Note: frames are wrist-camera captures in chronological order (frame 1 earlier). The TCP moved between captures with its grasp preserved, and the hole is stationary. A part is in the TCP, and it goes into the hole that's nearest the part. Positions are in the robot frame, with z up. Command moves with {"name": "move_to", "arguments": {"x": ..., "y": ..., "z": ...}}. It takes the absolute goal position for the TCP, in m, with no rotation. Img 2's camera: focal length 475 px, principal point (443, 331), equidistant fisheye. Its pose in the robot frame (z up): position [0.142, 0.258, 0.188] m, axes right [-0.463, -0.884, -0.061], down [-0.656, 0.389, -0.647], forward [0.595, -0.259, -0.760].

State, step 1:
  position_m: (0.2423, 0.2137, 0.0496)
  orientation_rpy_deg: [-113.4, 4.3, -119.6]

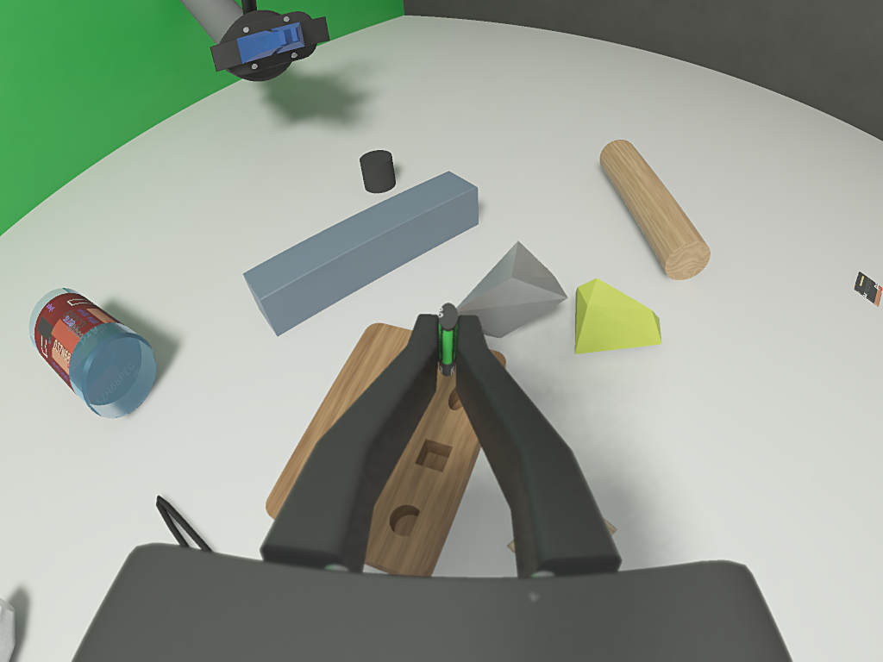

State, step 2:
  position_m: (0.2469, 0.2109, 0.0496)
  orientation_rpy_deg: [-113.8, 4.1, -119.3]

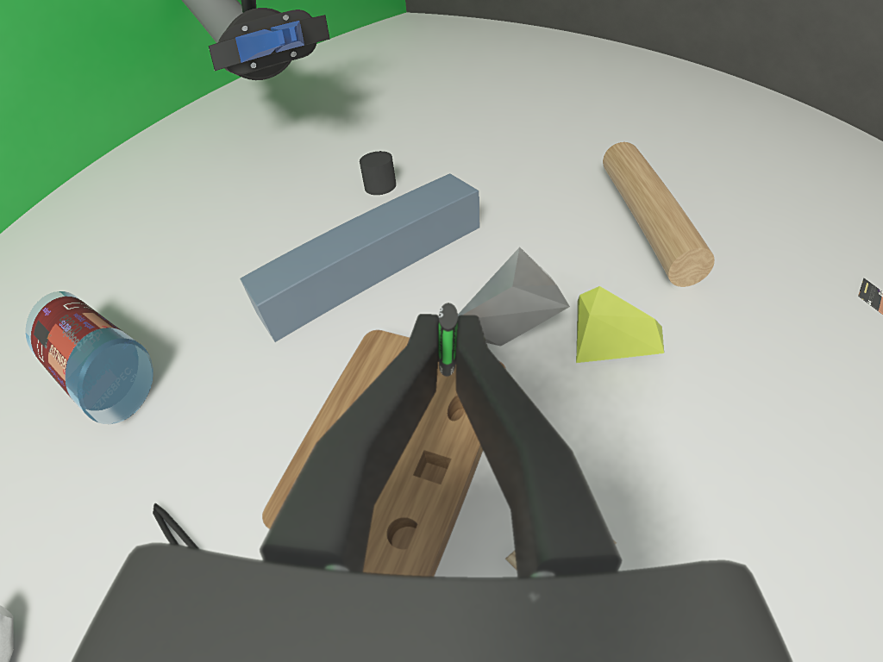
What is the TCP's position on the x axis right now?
0.2469
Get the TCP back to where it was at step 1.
{"name": "move_to", "arguments": {"x": 0.2423, "y": 0.2137, "z": 0.0496}}
